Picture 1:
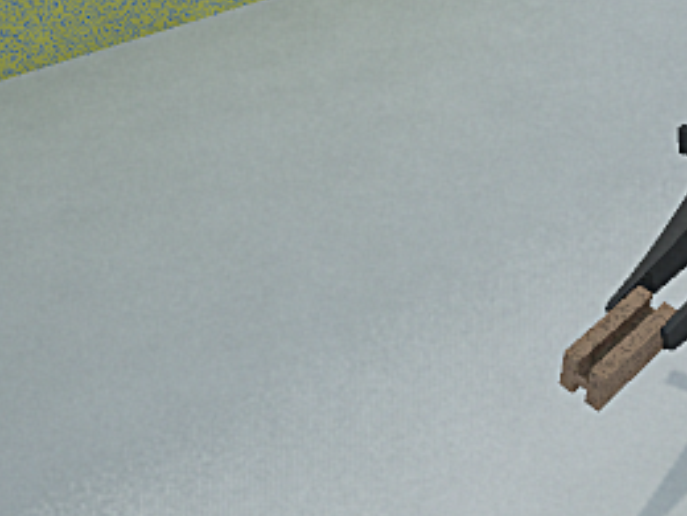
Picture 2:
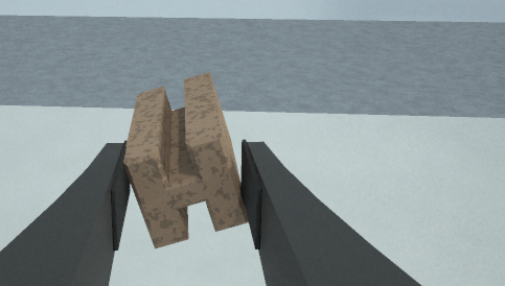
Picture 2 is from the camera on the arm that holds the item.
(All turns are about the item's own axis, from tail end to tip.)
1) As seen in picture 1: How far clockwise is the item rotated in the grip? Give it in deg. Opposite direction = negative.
+17
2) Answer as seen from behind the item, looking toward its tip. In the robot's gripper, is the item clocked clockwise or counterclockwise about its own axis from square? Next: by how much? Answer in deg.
Counterclockwise, 17°
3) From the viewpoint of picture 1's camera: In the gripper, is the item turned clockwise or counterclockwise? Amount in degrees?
Clockwise, 17°
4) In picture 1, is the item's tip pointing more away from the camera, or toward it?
Toward
